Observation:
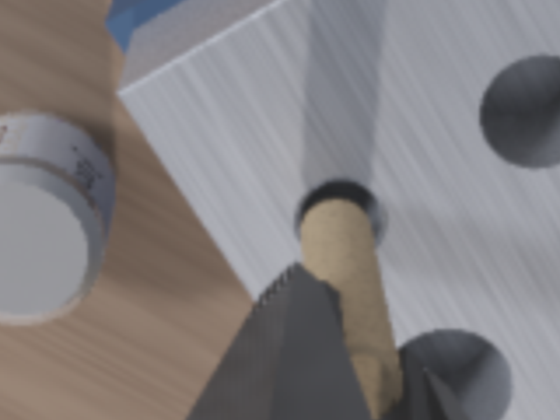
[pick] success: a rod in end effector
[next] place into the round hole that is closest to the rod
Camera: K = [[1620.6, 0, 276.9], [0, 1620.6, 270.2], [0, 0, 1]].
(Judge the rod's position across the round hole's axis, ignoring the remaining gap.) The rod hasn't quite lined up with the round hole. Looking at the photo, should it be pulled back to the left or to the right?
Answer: It should be pulled back to the right.
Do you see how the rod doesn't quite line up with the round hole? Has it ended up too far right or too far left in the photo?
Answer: It's ended up too far left.
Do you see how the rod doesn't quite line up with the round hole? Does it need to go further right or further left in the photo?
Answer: It needs to go further right.
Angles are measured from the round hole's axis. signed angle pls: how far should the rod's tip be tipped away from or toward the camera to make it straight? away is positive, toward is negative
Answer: -2°
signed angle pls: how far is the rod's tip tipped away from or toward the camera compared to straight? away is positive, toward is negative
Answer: +2°
